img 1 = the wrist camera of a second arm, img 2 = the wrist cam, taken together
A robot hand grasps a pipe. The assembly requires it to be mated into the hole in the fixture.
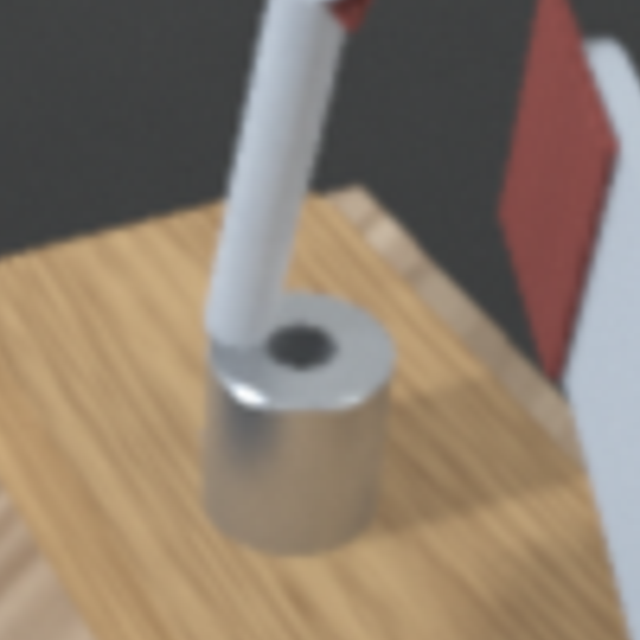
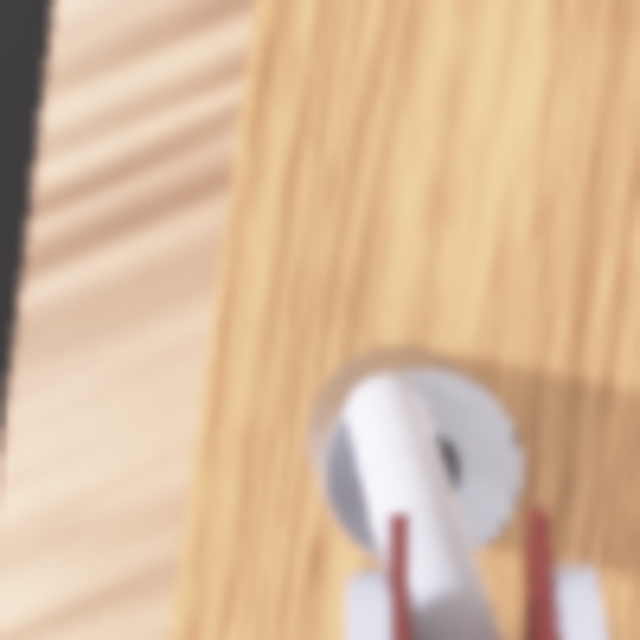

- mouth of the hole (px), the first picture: (301, 346)
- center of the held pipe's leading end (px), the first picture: (238, 321)
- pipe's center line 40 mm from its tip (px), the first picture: (300, 43)
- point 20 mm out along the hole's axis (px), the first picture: (312, 195)
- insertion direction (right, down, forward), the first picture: [0.02, 0.87, 0.49]
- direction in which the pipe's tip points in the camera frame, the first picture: [-0.08, 0.77, 0.63]
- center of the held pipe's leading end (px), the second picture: (386, 410)
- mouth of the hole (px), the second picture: (423, 471)
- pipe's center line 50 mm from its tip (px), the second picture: (450, 636)
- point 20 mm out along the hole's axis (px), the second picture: (450, 511)
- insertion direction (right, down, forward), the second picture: [-0.14, -0.20, 0.97]
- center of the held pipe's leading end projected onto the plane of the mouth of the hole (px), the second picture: (385, 409)
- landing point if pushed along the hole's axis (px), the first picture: (237, 328)
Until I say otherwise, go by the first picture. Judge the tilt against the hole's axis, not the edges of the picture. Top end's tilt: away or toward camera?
toward
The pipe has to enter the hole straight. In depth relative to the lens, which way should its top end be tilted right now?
Away from the lens
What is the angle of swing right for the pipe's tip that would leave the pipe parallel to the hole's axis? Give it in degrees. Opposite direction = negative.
7
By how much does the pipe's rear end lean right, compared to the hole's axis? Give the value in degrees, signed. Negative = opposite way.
7
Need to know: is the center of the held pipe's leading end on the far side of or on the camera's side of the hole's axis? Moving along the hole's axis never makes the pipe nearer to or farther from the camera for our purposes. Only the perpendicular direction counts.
far side
